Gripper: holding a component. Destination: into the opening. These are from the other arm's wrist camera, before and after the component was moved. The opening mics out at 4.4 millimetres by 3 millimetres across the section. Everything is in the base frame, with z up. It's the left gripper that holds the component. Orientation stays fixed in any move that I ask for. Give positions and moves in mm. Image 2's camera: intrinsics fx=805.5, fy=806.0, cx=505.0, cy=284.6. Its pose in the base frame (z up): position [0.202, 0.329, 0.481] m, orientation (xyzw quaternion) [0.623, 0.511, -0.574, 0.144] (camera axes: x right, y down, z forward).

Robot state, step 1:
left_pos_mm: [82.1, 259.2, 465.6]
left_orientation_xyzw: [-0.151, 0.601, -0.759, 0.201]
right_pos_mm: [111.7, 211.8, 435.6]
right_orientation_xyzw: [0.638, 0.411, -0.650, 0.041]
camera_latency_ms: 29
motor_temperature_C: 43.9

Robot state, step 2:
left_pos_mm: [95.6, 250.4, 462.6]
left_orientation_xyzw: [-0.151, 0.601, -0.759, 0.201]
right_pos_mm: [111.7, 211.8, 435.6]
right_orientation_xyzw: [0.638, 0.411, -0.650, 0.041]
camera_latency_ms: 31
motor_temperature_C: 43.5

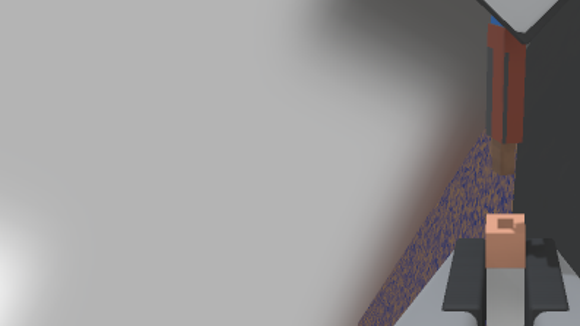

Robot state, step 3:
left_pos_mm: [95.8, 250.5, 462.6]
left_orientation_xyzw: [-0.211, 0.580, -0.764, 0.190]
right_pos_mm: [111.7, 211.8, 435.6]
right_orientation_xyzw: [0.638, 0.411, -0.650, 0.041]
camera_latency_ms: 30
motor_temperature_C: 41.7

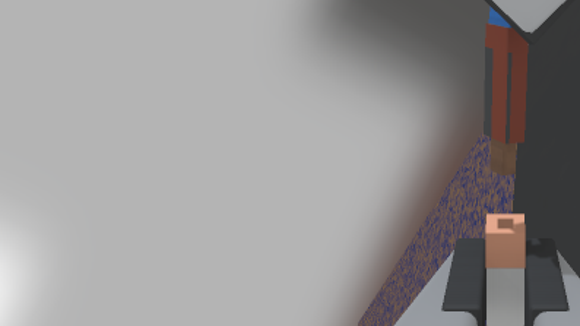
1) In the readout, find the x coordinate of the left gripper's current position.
95.8
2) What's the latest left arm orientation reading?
[-0.211, 0.580, -0.764, 0.190]
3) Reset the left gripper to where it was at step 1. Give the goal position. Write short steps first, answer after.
Now at [95.8, 250.5, 462.6]
Move by [-13.7, 8.7, 3.0]
x: 95.8 - 13.7 = 82.1
y: 250.5 + 8.7 = 259.2
z: 462.6 + 3.0 = 465.6
Answer: [82.1, 259.2, 465.6]
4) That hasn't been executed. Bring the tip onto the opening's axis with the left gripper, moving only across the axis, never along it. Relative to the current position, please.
[-2.8, -1.2, -0.6]
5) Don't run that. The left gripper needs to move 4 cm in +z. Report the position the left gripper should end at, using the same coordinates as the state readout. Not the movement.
[95.8, 250.5, 502.6]
